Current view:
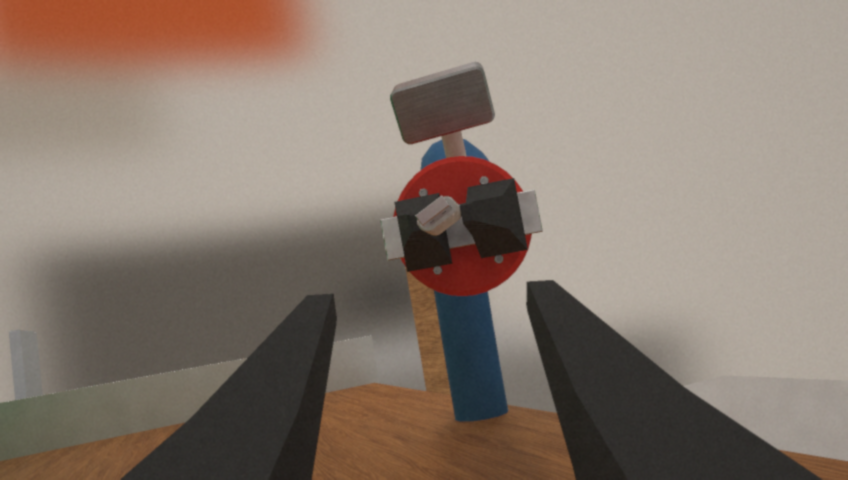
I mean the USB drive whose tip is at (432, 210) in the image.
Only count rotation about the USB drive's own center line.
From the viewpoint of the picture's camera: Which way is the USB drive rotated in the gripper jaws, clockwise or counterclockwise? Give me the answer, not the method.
Counterclockwise
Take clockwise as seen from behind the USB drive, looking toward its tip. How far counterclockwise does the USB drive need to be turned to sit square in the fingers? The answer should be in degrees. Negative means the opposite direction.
+26
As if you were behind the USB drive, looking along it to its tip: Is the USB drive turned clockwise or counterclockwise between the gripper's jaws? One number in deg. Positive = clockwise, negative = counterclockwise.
+26
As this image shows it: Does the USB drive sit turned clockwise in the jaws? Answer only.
No
